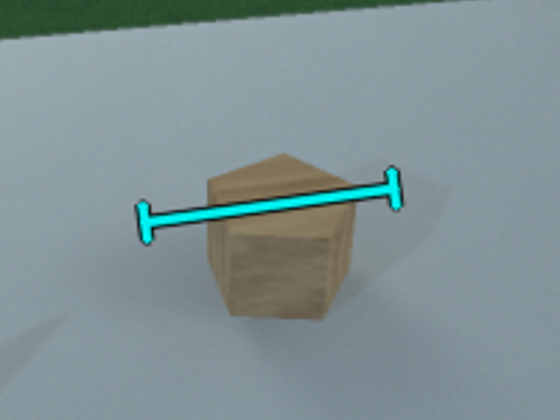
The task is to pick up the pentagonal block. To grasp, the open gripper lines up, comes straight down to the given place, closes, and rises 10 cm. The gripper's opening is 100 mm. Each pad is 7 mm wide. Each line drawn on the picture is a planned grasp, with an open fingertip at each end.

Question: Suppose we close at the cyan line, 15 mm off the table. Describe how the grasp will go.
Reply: A finger catches its edge, and pushes it aside.
